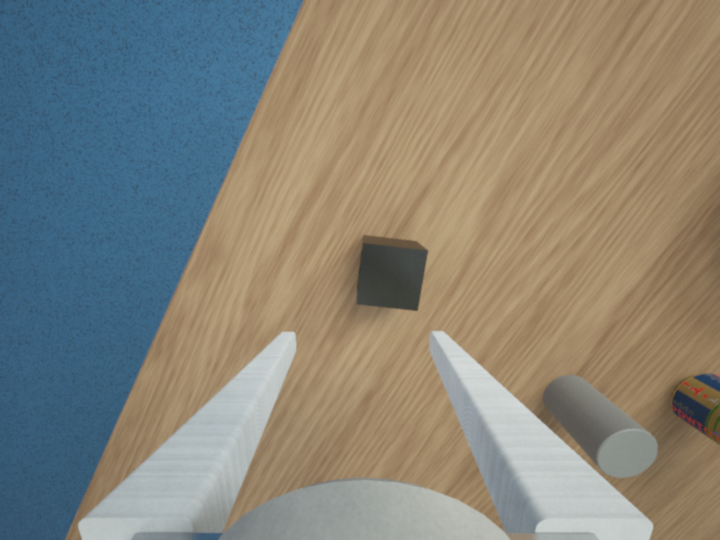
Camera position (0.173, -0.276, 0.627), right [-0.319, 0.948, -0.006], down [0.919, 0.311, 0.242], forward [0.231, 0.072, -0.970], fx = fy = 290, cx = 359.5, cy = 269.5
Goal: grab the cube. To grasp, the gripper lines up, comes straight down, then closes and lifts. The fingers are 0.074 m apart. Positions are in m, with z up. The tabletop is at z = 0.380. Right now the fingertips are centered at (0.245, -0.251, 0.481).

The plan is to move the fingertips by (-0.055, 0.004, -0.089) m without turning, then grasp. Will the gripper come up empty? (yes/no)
yes

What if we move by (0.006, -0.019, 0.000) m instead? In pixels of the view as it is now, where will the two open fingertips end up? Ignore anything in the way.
(260, 340) and (394, 340)

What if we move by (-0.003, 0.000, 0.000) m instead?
(297, 336) and (431, 336)
